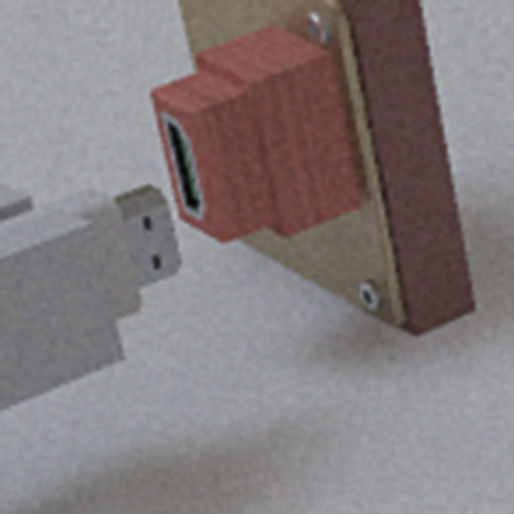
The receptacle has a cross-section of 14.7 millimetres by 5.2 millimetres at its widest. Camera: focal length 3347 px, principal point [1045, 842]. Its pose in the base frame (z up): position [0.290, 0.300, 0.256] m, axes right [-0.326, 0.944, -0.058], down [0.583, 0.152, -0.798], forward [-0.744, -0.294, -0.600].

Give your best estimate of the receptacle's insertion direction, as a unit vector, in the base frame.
[-0.88, 0.47, 0.00]
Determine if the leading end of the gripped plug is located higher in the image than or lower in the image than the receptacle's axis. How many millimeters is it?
7.5 mm lower
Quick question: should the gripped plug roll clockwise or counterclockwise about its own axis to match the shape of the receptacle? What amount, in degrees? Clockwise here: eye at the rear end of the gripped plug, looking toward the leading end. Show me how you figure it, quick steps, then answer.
Across its leading end, its midline runs from [157, 186] to [177, 272]
Matched to the receptacle, that would run from [159, 187] to [176, 272]
So it's rolled about 3° counterclockwise
So: 3° clockwise
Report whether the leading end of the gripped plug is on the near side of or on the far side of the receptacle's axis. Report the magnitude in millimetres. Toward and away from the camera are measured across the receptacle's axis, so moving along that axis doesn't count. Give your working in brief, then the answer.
Leading end at [167, 229], receptacle at [185, 168]
Gap along the axis ≈ 11.8 mm
Pushed straight in, it lands at [234, 203]
Its miss has a component of 30.5 px to the near side
Scale that way ≈ 2.65 px/mm
Offset = 30.5 / 2.65 = 11.5 mm
So: 11.5 mm to the near side
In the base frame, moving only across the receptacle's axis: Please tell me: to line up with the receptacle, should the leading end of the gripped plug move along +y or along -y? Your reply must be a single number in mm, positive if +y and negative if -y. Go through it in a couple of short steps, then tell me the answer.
Move toward the bottom of the picture ≈ -7.5 mm, along [0.21, 0.39, -0.89]
Move to the far side ≈ 11.5 mm, along [-0.42, -0.79, -0.45]
y: -7.5 × 0.39 + 11.5 × -0.79 = -12.0 mm
So: -12.0
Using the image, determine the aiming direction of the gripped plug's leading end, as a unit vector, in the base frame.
[-0.91, 0.42, -0.04]
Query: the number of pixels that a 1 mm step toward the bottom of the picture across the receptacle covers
6.7
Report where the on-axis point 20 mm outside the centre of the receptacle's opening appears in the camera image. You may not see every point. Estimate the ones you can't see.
[71, 212]
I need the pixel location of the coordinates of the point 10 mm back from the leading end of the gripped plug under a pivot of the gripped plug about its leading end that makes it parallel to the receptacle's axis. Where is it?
[110, 253]
